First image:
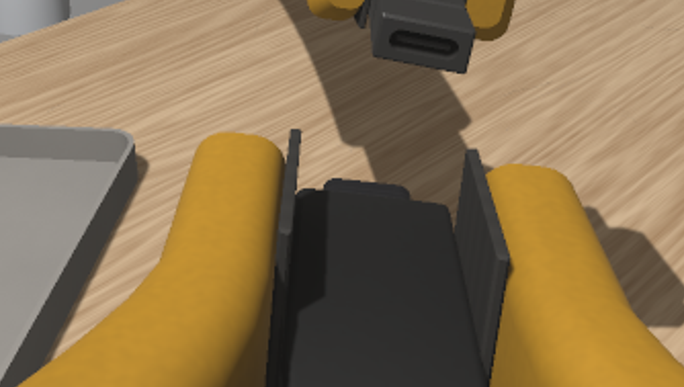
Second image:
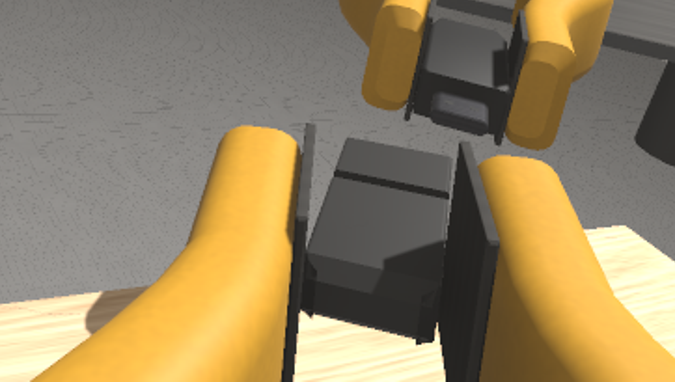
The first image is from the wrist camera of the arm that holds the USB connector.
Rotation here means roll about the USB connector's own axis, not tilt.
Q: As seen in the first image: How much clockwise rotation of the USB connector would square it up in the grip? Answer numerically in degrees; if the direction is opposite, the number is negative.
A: 0
